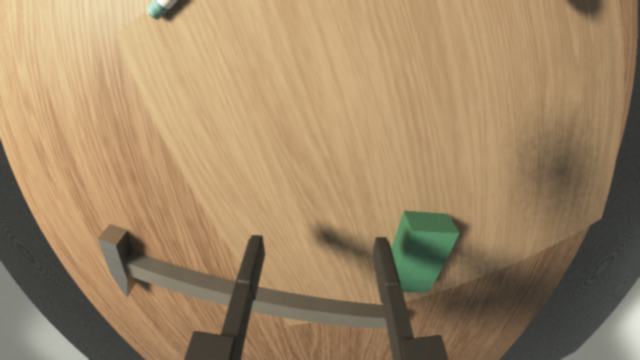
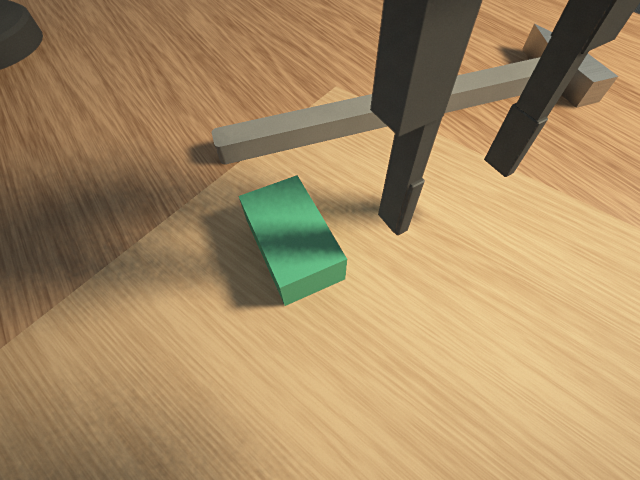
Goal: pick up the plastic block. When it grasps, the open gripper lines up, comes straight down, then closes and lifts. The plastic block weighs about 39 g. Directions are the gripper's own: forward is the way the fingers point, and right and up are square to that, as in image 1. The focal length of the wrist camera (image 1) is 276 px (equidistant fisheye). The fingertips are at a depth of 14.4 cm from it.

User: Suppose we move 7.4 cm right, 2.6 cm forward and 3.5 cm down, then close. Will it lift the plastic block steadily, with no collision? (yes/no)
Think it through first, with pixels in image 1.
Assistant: Open fingertips: [382, 257] and [457, 253]
Their height above the table: 1.0 cm
Way in: clear.
The fingers overlap it by 1.2 cm from their tips.
Width at the pads: 3.3 cm
Once gripped, the pads press on it head-on.
Weight: about 39 g
Center of mass: [417, 254], 0.3 cm horizontally from the middle of where it's gripped
The pads can hold that.
Answer: yes

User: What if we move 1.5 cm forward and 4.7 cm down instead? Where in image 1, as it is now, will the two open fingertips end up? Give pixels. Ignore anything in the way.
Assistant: [275, 279] and [361, 281]
